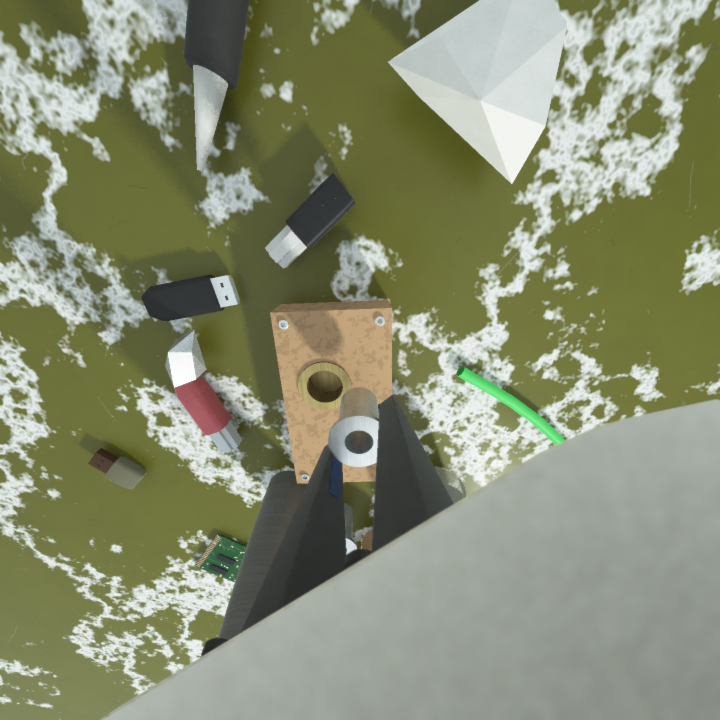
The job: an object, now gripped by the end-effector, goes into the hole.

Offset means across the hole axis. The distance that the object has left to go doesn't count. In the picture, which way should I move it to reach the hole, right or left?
left
